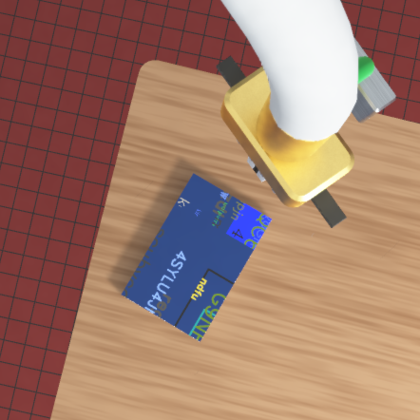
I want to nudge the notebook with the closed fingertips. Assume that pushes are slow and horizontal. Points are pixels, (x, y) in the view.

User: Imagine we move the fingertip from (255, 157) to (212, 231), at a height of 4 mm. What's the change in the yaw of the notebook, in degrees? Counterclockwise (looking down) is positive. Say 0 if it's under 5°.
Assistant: 0
